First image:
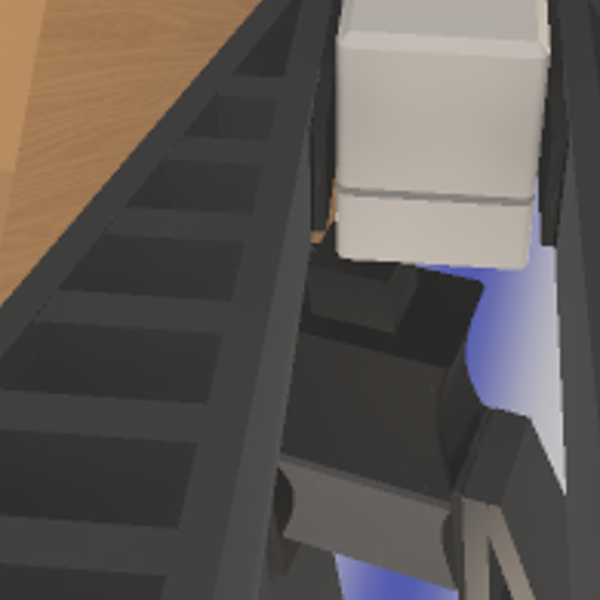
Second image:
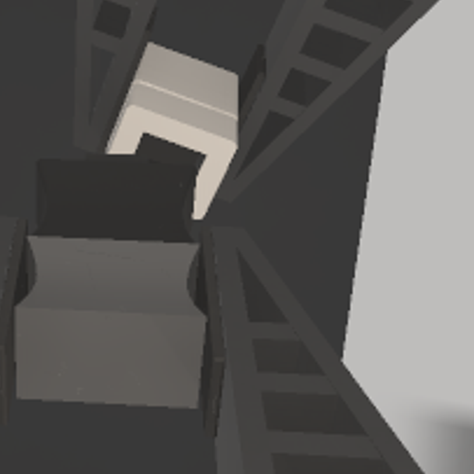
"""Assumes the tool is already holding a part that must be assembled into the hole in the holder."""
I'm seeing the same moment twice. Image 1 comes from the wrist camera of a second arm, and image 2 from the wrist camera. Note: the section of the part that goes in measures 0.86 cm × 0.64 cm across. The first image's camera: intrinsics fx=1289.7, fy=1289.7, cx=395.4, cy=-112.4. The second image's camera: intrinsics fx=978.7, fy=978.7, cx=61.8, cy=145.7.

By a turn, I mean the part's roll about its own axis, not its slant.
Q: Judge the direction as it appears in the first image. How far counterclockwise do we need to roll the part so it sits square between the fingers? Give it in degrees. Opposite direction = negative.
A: 0
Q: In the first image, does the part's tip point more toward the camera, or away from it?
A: toward
